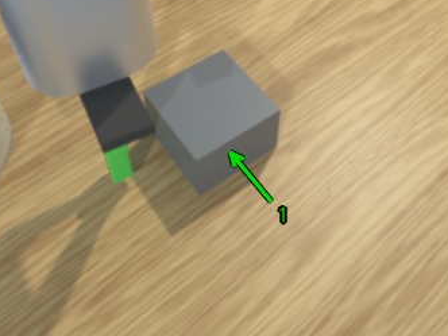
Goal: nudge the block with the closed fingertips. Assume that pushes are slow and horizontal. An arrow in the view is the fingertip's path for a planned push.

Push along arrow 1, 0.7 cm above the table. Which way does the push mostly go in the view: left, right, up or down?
up

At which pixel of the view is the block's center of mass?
[211, 120]

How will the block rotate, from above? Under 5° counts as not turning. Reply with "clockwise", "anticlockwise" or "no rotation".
no rotation
